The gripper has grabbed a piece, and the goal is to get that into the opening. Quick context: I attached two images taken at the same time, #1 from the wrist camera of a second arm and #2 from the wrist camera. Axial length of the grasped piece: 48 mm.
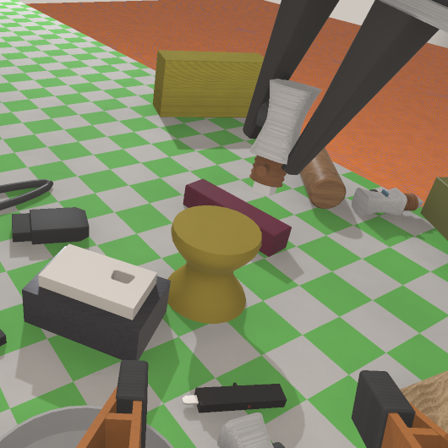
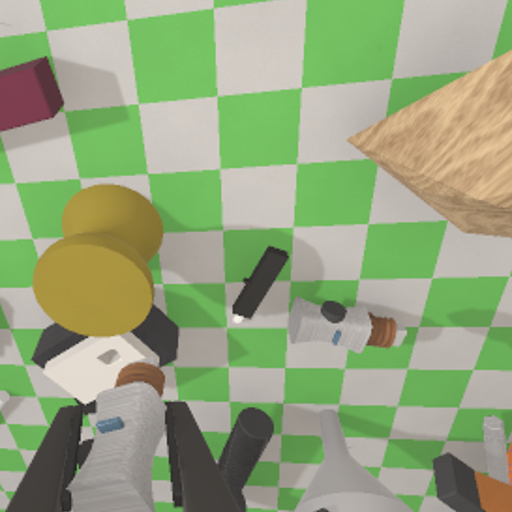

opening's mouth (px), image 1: (122, 276)
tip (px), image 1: (262, 191)
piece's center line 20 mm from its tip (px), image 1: (275, 150)
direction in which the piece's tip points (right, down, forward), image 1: [-0.17, 0.88, 0.45]
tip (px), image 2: (144, 366)
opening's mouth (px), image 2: (110, 357)
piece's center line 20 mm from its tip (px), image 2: (132, 415)
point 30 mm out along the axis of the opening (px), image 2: (97, 411)
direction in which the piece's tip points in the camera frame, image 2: [0.19, -0.46, 0.87]
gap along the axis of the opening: 51.5 mm
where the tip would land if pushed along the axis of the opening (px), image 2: (158, 268)
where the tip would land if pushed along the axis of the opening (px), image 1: (241, 279)

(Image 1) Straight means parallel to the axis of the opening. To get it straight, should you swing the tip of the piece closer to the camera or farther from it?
farther

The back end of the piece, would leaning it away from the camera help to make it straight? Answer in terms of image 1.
No

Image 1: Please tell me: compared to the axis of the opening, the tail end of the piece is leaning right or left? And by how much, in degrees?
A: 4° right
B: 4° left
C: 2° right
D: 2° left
A

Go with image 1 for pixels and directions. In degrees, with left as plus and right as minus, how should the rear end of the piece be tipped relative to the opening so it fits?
+4°

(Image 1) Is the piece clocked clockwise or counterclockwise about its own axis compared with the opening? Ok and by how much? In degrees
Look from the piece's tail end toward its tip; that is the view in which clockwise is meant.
13° clockwise

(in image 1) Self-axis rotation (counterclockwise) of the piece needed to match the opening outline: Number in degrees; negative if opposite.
13

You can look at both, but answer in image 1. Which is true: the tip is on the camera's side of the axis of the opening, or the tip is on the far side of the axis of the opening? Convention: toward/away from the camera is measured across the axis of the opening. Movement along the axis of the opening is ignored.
far side

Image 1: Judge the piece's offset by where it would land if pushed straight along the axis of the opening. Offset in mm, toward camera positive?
-13.4 mm
